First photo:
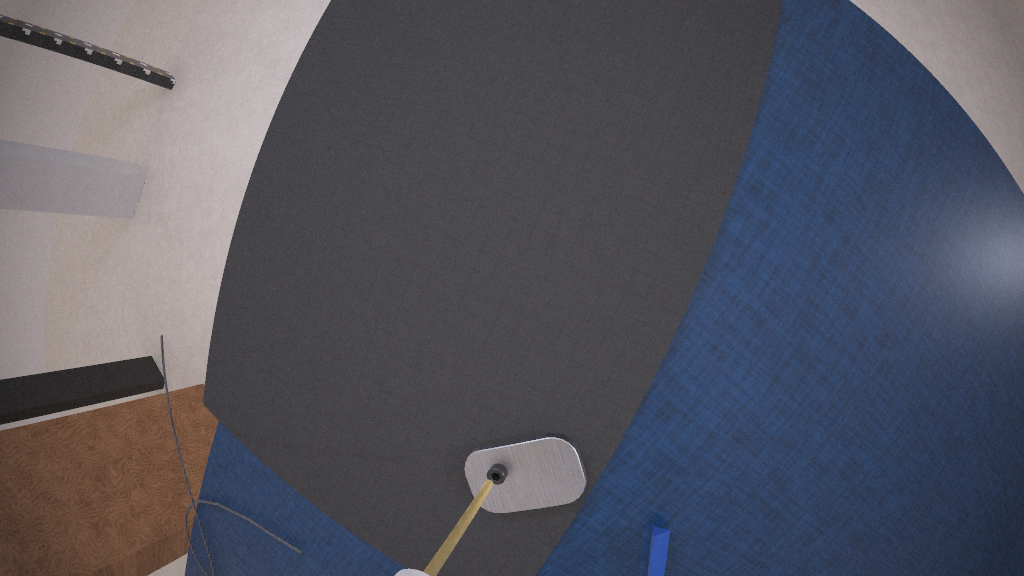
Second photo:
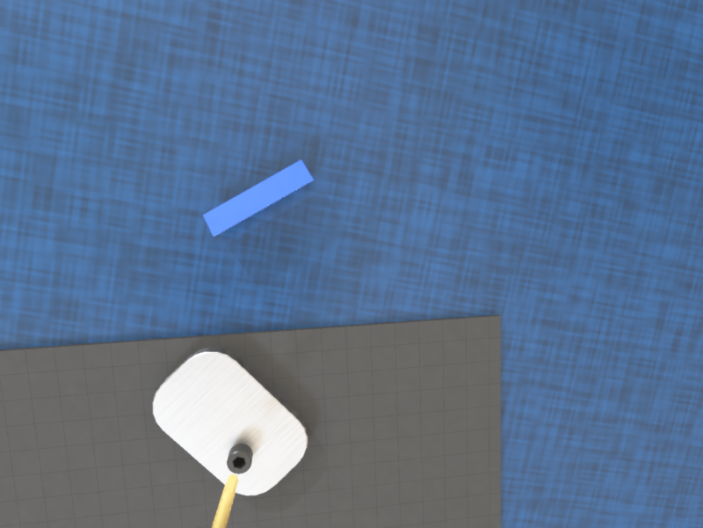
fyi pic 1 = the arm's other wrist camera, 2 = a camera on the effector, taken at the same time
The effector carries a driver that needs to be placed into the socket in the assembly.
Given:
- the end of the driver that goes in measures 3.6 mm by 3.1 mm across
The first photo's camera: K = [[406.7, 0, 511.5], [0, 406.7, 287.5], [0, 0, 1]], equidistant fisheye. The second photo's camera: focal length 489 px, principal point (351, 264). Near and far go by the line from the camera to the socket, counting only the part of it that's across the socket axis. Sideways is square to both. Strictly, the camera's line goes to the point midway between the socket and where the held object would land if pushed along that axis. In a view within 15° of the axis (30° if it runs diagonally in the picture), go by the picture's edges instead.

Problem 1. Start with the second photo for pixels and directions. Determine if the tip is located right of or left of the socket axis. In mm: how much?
left, 1.0 mm

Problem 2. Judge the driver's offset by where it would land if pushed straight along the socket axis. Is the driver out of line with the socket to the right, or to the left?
left

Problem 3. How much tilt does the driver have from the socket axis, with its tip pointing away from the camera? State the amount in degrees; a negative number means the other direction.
0

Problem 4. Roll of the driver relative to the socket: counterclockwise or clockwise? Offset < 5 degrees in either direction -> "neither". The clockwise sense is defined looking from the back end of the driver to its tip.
neither

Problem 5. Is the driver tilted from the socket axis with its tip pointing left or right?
right

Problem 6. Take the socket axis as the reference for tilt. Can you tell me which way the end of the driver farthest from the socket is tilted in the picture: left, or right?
Left
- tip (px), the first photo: (489, 483)
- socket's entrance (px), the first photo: (495, 477)
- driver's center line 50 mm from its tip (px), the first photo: (445, 550)
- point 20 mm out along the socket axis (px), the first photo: (480, 499)
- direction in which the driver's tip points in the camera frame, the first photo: [0.22, 0.01, 0.98]
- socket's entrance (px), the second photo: (239, 463)
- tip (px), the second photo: (233, 478)
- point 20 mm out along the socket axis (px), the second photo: (232, 499)
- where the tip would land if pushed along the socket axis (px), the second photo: (235, 465)
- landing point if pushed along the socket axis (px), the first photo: (495, 474)
